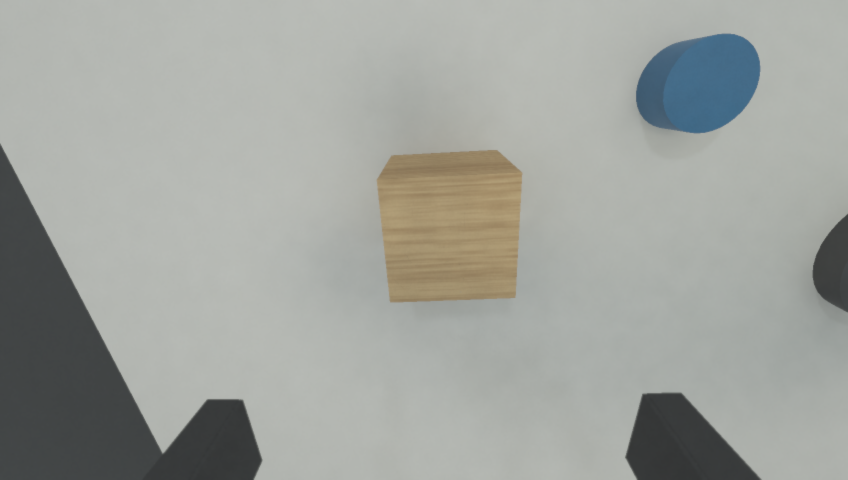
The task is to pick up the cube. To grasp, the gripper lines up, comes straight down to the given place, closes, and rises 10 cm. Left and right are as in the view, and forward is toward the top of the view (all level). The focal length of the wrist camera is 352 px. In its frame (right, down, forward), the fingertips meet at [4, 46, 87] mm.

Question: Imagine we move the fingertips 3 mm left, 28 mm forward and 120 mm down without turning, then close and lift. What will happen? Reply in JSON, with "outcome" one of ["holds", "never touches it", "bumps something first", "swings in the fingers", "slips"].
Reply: {"outcome": "holds"}
